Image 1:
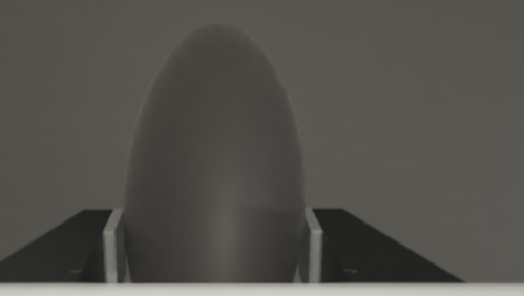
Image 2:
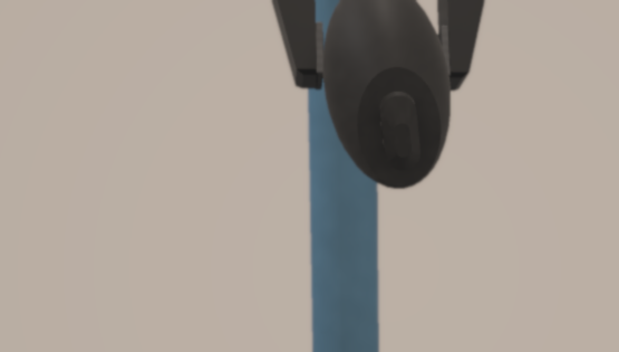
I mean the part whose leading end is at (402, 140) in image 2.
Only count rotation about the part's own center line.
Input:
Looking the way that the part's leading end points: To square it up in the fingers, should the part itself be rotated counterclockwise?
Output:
Yes

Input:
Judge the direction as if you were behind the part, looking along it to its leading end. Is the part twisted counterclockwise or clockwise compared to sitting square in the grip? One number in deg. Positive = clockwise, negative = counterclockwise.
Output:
+10
